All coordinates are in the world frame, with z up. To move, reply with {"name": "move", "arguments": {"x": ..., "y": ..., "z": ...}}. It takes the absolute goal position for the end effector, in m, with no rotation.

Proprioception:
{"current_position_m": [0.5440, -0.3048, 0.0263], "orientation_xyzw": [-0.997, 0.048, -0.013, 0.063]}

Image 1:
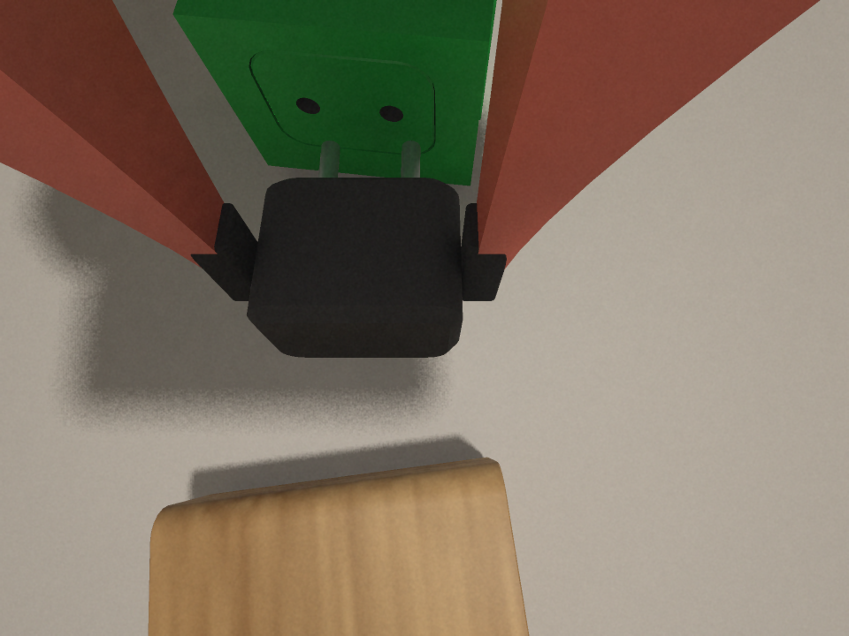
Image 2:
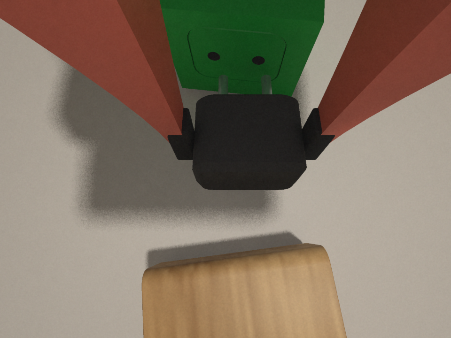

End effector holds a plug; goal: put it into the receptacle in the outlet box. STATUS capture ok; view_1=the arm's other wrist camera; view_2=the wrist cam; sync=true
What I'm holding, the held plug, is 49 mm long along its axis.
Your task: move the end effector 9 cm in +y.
{"name": "move", "arguments": {"x": 0.5440, "y": -0.2148, "z": 0.0263}}
